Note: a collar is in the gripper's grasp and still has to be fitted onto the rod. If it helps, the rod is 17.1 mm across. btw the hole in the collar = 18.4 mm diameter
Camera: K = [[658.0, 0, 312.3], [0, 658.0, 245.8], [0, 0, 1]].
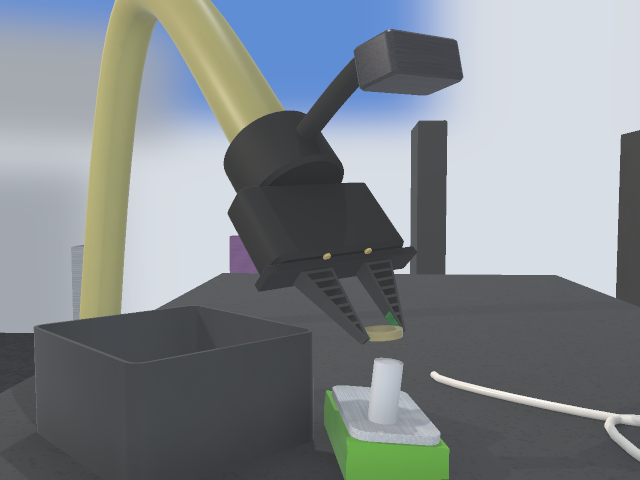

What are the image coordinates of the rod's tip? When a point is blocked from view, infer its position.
[388, 361]

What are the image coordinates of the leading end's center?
[381, 336]

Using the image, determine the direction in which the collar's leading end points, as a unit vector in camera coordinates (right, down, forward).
[0.06, 1.00, 0.07]

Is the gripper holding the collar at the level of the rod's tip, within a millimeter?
No

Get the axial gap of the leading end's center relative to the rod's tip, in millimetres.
13

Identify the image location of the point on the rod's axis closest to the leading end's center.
[391, 340]

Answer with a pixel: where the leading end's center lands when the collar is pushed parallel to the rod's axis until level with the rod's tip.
[379, 357]

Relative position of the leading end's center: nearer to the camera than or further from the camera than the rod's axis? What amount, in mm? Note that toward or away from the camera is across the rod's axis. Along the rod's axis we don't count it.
Hard to tell from this view: somewhere between 2 mm further and 14 mm further. A closer look or another angle would help.

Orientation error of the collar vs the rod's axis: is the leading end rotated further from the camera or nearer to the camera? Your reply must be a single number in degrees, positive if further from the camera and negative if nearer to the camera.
2

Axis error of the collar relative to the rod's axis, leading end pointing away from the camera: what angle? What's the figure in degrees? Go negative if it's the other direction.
2
